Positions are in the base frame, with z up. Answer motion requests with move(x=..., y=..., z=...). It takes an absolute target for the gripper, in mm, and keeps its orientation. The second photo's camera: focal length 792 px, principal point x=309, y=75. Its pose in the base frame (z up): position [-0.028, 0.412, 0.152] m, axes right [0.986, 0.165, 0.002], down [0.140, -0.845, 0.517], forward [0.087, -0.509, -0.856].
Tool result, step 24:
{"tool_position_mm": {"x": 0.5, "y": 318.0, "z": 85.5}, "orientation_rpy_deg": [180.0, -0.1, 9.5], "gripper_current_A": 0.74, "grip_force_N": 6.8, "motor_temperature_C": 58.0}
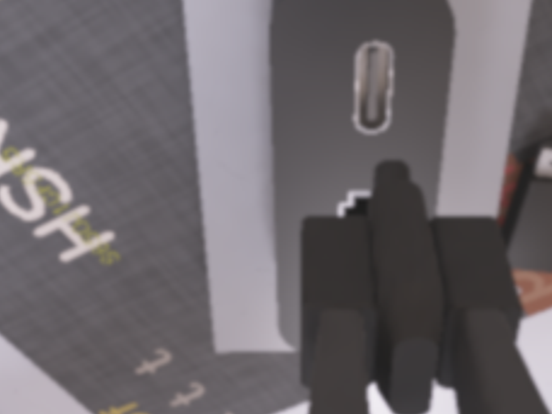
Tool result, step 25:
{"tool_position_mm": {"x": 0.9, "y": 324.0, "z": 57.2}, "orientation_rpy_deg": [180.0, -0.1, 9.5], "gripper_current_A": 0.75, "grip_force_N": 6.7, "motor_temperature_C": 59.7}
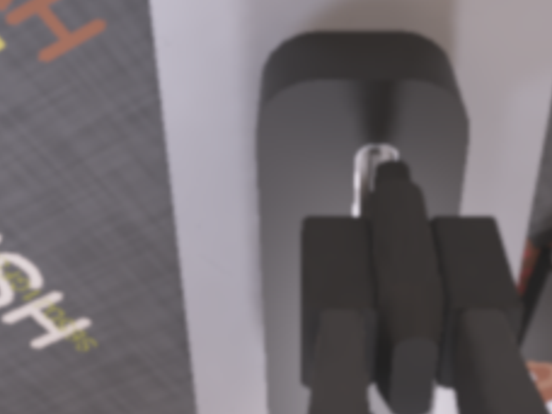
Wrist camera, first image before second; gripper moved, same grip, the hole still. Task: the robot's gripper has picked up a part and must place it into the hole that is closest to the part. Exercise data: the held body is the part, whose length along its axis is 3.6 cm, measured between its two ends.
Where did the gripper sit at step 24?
{"x": 0.5, "y": 318.0, "z": 85.5}
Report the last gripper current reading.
0.75 A
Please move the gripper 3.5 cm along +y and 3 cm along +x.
move(x=30.9, y=359.0, z=57.2)
